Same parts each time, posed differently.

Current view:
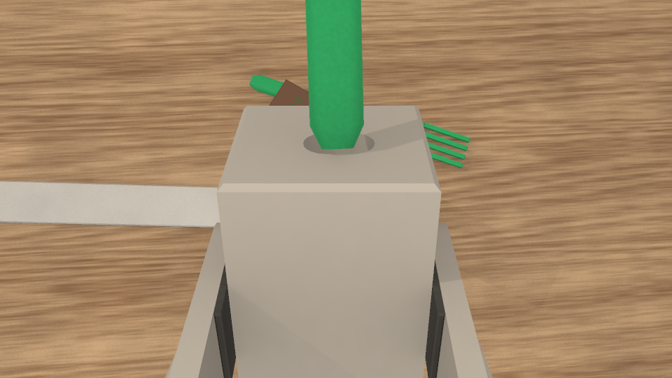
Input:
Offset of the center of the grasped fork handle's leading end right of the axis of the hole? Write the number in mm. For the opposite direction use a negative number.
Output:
-0.2
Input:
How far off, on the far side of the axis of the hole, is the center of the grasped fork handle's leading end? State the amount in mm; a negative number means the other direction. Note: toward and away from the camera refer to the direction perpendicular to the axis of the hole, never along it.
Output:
-3.5
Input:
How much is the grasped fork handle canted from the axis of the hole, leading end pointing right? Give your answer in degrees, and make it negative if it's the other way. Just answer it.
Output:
2
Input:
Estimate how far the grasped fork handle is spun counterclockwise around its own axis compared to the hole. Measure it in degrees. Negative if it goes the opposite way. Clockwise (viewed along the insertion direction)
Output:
8
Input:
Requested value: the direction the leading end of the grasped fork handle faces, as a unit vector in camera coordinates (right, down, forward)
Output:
[0.03, 0.99, 0.16]

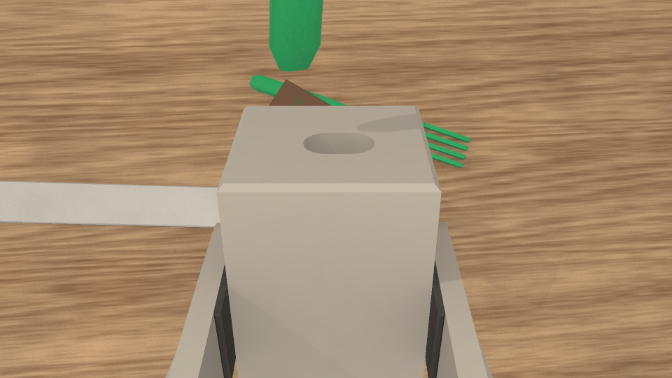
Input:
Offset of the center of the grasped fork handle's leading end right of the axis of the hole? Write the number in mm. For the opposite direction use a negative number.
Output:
-7.7
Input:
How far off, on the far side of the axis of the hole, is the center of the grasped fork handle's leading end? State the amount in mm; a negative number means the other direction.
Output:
4.2
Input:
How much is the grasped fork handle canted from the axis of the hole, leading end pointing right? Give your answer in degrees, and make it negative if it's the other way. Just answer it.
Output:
-4
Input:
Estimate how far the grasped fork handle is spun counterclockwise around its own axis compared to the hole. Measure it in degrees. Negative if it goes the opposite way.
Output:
34
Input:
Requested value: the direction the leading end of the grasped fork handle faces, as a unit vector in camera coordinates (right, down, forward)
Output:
[-0.08, 0.86, 0.51]

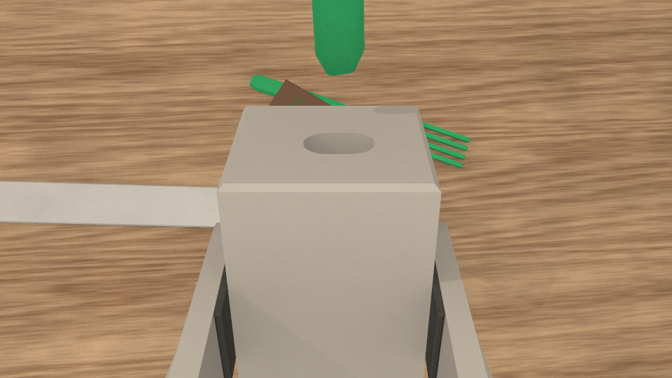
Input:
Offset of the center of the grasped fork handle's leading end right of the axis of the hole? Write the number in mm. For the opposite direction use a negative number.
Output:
0.3
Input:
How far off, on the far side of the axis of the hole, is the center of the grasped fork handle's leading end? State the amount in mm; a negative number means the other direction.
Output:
12.9
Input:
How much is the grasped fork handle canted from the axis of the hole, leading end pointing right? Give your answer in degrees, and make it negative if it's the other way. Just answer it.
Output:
2
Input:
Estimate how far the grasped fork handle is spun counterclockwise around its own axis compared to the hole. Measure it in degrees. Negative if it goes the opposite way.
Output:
17
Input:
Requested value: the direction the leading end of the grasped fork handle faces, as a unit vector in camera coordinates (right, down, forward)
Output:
[0.04, 0.81, 0.58]

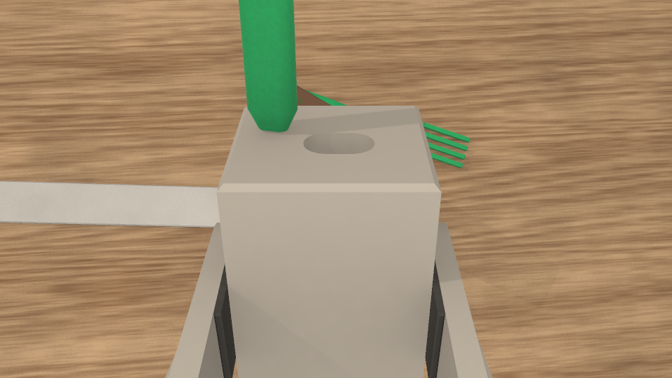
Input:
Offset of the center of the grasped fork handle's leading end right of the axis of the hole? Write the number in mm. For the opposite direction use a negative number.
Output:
-11.9
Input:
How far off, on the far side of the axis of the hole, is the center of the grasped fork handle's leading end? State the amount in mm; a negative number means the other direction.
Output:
6.0
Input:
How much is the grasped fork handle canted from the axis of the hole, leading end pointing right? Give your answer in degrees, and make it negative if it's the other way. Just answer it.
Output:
0
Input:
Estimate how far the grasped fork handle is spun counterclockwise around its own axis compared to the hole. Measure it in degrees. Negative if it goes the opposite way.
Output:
-14
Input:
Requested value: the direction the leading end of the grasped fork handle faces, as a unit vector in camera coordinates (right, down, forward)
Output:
[0.00, 0.86, 0.51]

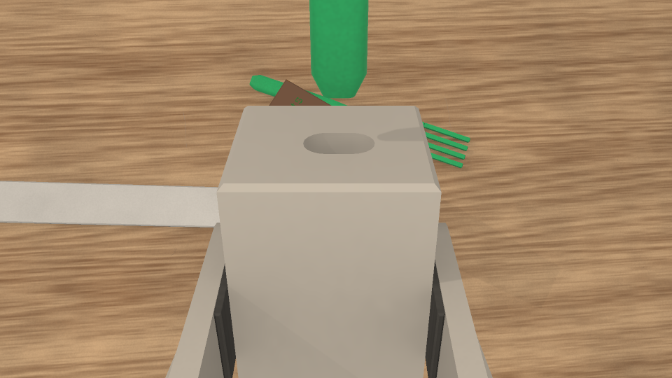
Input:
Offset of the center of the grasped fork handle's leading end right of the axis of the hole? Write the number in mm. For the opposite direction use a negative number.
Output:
0.0
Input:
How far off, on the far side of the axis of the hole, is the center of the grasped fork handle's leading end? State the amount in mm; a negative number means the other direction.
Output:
0.0
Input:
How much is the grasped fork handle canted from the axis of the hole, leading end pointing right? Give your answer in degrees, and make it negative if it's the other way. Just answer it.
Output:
0
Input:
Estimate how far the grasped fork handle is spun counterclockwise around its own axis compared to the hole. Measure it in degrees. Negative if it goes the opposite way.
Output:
0
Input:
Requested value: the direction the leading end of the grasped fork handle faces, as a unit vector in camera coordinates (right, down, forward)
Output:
[0.00, 0.86, 0.51]

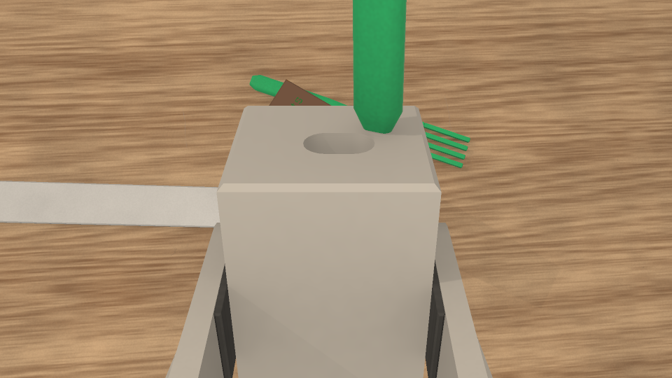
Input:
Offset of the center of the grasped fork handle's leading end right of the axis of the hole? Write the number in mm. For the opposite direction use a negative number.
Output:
7.1
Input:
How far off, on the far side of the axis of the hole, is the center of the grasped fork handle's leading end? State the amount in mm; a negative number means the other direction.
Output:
5.8
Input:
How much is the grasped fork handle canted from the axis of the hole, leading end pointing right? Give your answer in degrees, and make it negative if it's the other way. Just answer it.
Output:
1
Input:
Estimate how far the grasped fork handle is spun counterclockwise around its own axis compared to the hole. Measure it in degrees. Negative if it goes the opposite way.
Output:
-28
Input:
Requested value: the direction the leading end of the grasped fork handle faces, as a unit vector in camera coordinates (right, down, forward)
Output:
[0.02, 0.86, 0.51]

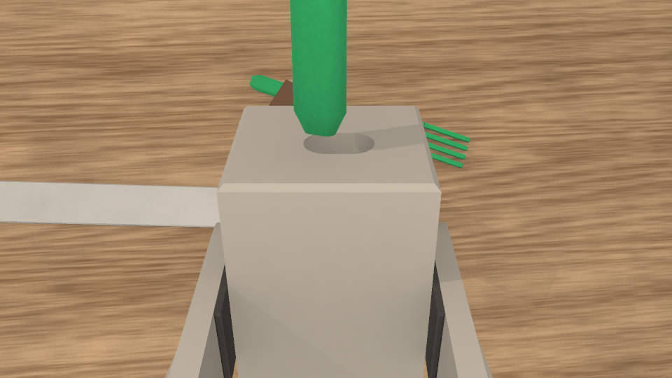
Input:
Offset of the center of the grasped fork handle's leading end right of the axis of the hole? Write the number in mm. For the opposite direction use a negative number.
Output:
-3.3
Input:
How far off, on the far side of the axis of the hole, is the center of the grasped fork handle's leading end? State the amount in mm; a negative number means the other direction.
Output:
-1.5
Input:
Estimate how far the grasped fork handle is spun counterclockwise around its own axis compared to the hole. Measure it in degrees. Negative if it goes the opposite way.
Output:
-21
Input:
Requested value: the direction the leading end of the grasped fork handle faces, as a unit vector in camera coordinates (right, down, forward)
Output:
[0.00, 0.89, 0.45]
